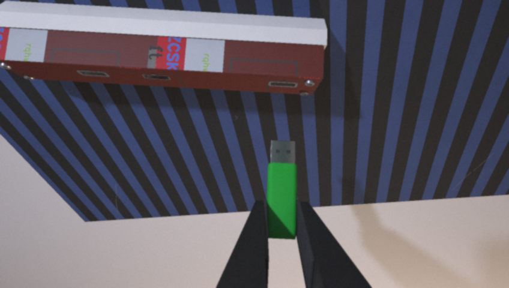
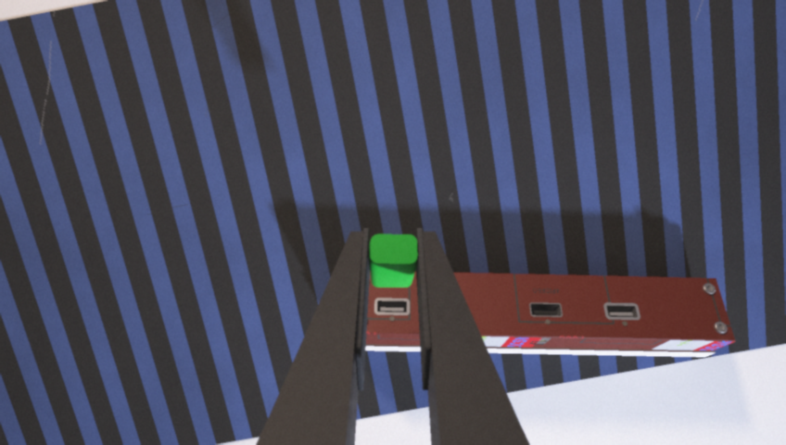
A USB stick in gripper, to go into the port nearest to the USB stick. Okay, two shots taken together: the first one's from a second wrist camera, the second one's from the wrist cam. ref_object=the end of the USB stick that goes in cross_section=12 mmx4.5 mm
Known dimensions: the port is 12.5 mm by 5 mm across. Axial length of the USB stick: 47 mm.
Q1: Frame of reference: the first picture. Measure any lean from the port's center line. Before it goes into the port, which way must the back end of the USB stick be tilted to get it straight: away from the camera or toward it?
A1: The back end must be tilted 10° away from the camera.
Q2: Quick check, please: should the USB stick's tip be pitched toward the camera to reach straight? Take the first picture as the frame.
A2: Yes
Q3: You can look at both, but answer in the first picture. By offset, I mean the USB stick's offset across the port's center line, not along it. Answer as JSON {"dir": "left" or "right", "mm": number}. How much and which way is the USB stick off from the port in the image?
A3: {"dir": "right", "mm": 1.3}
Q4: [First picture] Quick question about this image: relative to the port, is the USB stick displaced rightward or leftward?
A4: It's displaced rightward.
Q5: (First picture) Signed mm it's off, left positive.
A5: -1.3 mm
